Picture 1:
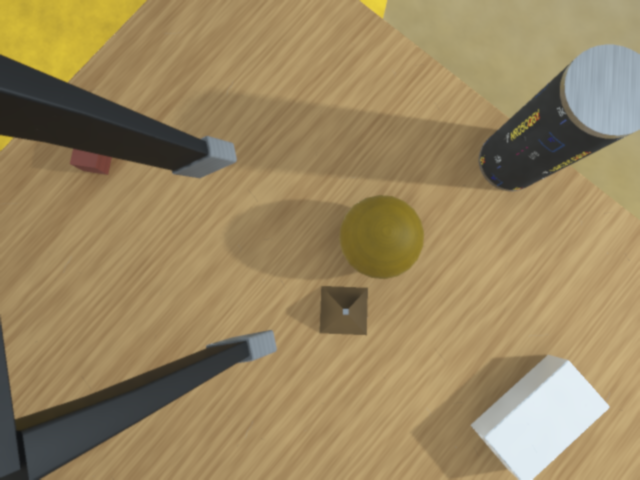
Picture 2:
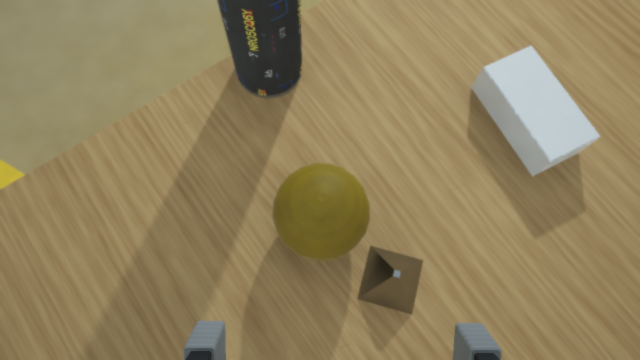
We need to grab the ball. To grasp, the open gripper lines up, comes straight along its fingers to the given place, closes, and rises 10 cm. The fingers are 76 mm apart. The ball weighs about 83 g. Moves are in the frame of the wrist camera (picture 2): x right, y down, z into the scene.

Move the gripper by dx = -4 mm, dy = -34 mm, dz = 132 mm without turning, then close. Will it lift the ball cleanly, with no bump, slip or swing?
No

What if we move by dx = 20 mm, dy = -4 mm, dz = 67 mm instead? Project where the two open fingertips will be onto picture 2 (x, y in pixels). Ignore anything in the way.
(295, 294) and (455, 295)

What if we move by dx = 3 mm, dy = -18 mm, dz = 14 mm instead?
(242, 290) and (450, 292)

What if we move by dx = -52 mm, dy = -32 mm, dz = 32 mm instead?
(110, 246) and (300, 248)

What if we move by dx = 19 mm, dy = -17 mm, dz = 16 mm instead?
(285, 294) and (491, 296)

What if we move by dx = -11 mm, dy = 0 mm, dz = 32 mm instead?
(213, 326) and (402, 327)

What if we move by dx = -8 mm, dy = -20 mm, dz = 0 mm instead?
(202, 295) and (428, 297)
